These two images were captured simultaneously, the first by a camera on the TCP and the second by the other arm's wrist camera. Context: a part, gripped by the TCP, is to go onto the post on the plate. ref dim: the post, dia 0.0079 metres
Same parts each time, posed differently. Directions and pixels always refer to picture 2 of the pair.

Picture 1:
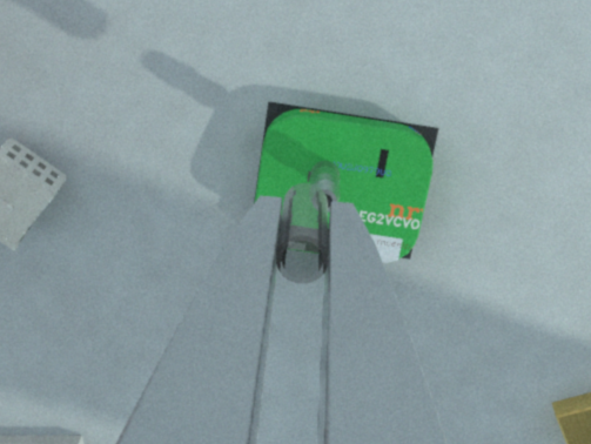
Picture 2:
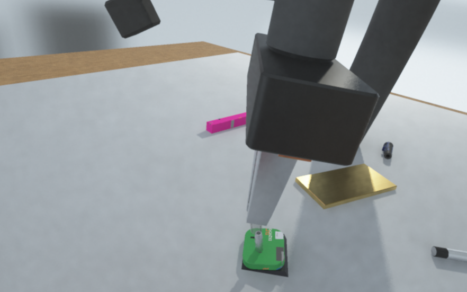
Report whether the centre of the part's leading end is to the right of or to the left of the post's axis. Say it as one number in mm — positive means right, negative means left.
-1.9
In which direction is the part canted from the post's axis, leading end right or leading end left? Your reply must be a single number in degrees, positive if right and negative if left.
+1
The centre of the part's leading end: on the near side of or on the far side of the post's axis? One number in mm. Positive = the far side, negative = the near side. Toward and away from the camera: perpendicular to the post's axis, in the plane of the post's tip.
-4.7

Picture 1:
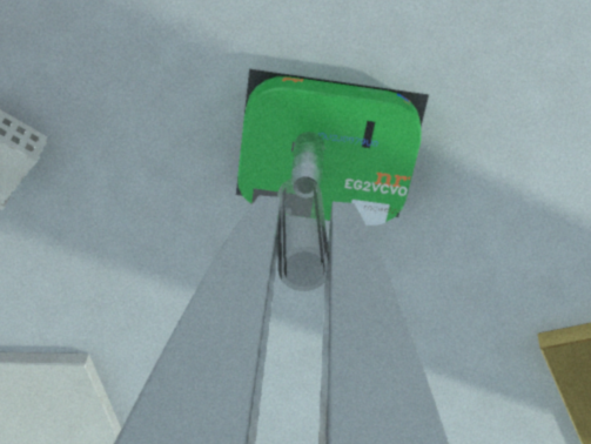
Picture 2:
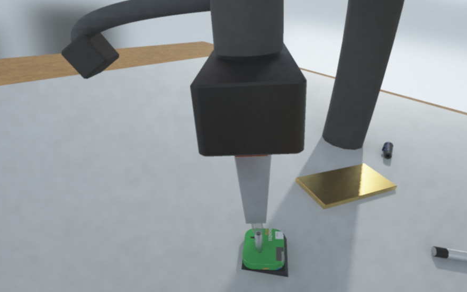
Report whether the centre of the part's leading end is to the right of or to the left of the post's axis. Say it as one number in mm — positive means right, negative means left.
-0.1
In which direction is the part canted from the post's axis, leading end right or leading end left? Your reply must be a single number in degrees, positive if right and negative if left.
+8
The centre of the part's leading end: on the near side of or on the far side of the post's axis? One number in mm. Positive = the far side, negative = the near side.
-1.3

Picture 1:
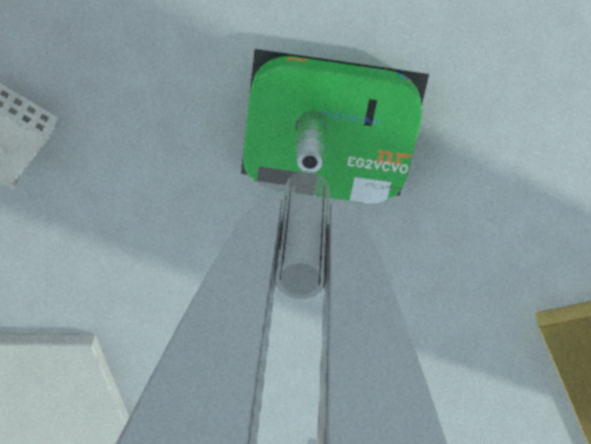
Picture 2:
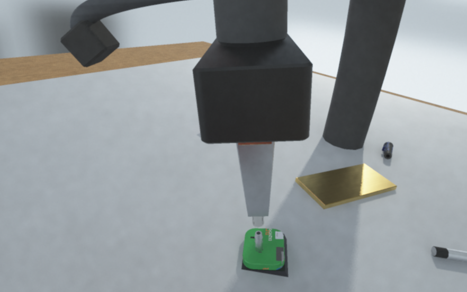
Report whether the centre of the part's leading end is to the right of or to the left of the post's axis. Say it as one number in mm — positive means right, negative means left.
0.0
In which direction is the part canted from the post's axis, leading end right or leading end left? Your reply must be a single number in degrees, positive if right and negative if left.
0
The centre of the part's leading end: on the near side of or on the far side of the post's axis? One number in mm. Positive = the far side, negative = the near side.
-0.1

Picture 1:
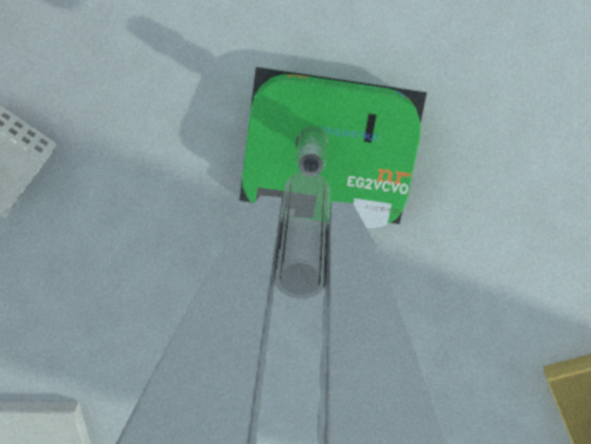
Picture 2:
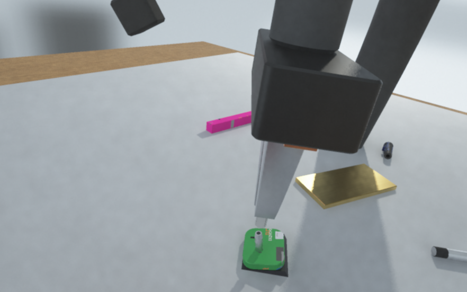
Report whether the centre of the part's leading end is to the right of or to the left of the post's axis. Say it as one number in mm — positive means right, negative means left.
+2.0
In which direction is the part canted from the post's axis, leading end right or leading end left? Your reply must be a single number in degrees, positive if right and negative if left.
-12
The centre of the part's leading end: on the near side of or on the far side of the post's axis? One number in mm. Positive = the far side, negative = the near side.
-0.4

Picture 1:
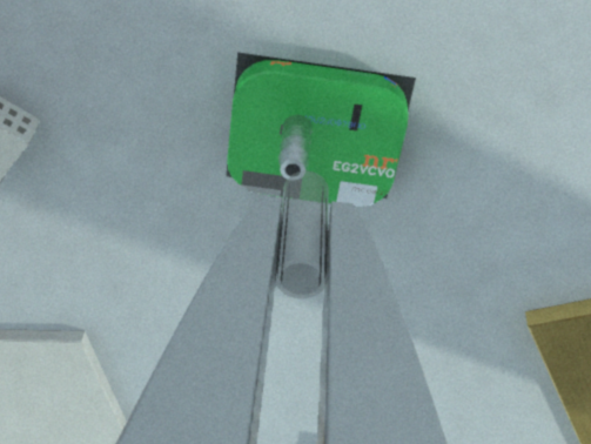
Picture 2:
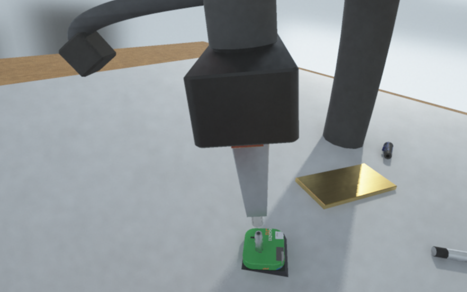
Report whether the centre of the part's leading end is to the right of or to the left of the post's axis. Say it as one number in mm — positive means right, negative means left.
-0.6
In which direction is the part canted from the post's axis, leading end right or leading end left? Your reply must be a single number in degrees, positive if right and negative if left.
+2
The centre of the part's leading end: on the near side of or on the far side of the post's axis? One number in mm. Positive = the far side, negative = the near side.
+3.6

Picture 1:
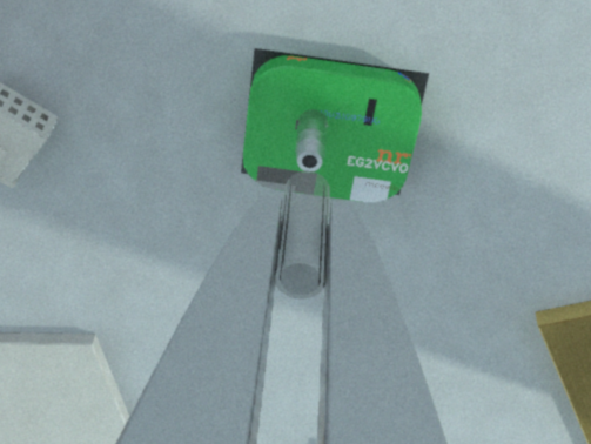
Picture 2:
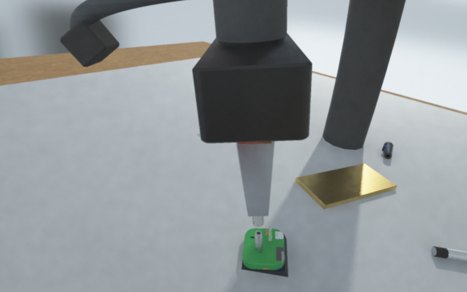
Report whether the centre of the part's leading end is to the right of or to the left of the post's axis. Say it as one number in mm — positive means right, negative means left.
0.0
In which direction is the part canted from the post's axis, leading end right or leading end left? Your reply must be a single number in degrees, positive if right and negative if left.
0
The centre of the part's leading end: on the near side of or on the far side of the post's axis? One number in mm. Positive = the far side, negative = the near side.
0.0
